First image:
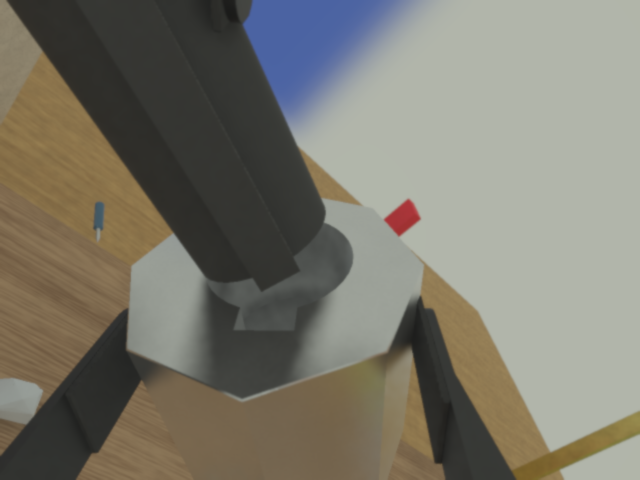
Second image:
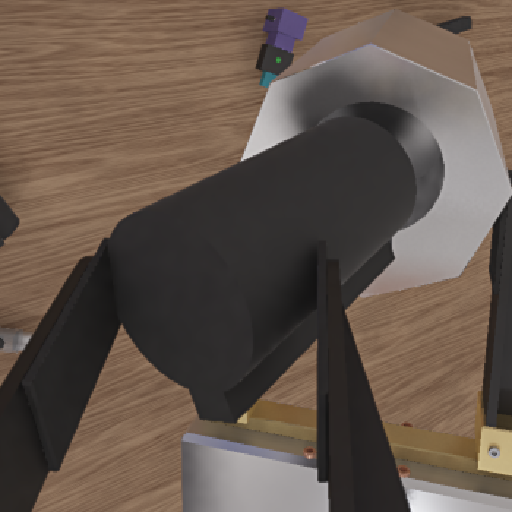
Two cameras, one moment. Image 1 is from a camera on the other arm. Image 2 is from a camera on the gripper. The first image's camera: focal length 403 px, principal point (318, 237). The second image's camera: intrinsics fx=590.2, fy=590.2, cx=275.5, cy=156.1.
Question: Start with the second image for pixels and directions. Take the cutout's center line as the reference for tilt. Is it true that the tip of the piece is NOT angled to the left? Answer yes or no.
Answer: yes
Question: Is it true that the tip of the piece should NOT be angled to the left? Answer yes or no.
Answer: no
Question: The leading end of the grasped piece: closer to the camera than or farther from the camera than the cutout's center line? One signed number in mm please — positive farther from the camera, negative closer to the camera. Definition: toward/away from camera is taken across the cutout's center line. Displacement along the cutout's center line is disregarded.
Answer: 1.3
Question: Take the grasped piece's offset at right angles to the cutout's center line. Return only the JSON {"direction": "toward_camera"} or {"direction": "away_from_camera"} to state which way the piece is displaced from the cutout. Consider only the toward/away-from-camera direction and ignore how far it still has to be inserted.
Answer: {"direction": "away_from_camera"}
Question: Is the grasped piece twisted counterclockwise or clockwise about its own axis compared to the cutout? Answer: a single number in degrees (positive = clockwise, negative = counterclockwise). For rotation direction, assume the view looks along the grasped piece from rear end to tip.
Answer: -22
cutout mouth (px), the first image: (279, 256)
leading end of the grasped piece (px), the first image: (262, 234)
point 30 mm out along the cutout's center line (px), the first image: (266, 164)
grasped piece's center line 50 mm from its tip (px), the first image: (161, 58)
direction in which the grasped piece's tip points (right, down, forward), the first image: [0.37, 0.77, 0.51]
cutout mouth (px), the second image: (371, 170)
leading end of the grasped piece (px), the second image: (354, 180)
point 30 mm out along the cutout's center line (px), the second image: (357, 211)
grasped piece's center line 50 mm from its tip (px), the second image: (255, 247)
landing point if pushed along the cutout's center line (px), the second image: (358, 170)
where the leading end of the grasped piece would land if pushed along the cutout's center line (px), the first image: (265, 257)
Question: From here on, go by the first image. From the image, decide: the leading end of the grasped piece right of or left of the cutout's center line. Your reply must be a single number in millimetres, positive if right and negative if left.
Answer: -4.0
